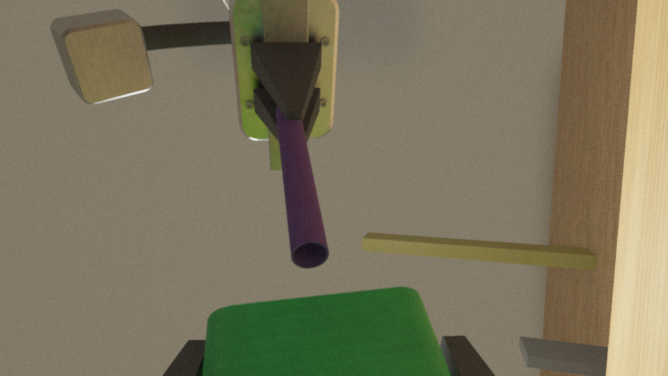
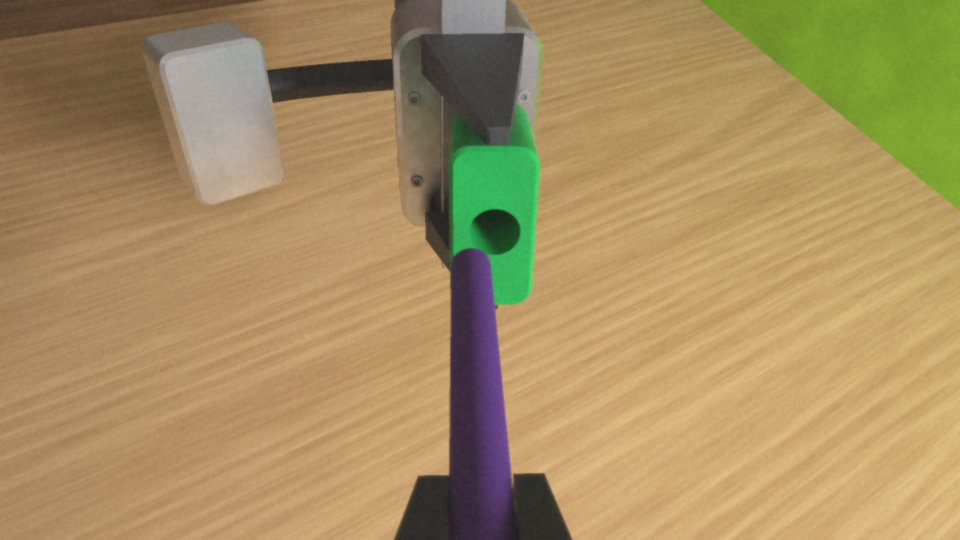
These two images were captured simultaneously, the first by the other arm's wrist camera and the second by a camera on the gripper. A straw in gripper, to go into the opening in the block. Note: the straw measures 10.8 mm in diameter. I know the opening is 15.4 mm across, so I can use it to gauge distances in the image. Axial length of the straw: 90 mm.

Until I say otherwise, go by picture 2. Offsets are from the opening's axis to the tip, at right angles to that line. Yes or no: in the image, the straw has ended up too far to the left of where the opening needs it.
Yes

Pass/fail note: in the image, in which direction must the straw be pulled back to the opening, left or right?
Right
